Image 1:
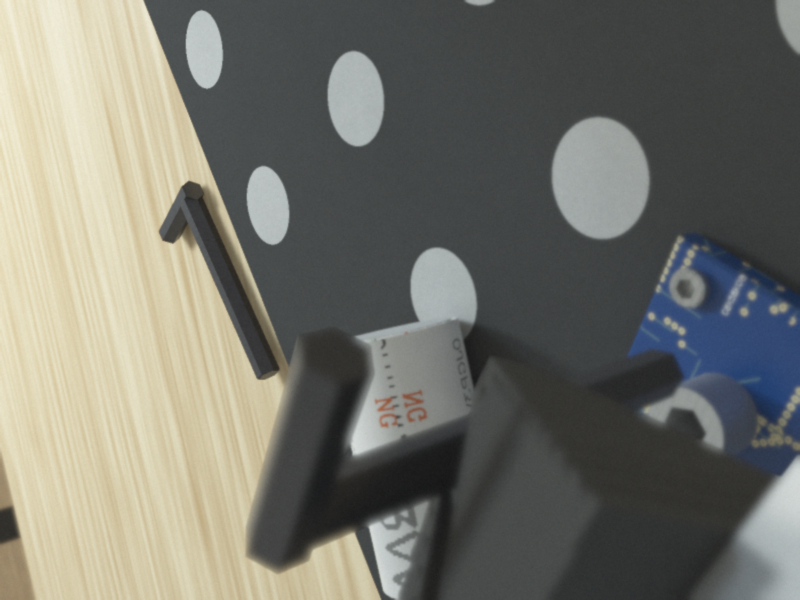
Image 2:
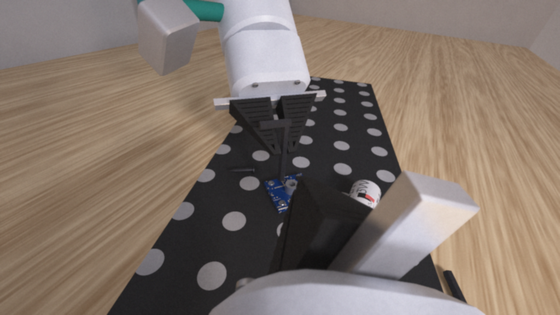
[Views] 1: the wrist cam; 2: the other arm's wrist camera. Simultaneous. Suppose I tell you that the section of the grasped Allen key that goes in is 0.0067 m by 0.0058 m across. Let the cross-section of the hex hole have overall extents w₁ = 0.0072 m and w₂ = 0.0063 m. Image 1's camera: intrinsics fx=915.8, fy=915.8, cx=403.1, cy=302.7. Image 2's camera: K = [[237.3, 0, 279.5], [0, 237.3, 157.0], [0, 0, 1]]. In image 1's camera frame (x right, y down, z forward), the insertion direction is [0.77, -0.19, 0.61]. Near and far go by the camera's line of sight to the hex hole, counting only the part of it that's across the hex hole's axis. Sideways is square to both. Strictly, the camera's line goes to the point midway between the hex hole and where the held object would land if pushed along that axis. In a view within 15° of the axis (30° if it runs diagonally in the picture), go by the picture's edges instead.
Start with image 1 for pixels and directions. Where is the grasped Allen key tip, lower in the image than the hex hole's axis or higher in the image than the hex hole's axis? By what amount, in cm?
Higher, 0.81 cm
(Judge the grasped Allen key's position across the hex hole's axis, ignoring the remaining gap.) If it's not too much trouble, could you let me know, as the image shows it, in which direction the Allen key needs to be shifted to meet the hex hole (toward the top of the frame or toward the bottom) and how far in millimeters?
Toward the bottom of the frame, 8.1 mm
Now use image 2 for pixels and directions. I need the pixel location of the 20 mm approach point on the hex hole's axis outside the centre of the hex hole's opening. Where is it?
[294, 167]
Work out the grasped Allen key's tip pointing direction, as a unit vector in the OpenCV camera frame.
[-0.06, 0.79, 0.61]
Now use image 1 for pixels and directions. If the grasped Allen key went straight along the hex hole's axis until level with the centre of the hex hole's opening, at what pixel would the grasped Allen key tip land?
[711, 353]
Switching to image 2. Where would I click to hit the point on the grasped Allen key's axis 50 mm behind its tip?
[285, 131]
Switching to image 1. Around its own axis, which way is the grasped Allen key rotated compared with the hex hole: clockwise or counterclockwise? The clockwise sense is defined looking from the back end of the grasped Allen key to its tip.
Clockwise
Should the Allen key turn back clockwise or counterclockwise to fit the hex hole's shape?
counterclockwise
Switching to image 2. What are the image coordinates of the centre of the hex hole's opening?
[292, 183]
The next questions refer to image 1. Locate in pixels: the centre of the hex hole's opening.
[684, 429]
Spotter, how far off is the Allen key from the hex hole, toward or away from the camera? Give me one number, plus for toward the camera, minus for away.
+9.9 mm
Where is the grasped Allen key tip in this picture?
[664, 371]
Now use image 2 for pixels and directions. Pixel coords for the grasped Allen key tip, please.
[280, 179]
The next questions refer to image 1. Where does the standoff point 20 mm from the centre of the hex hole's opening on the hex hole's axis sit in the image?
[594, 471]
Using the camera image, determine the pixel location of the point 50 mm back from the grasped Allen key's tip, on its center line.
[352, 493]
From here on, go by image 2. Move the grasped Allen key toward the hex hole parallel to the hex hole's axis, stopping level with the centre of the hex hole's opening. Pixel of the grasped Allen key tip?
[280, 188]
